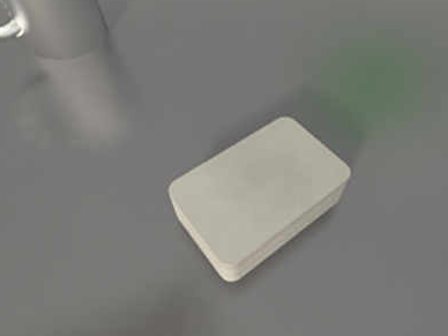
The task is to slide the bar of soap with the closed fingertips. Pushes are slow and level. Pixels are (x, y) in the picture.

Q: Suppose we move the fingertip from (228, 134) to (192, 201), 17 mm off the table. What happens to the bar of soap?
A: It slides, and turns counterclockwise by about 20° (seen from above).
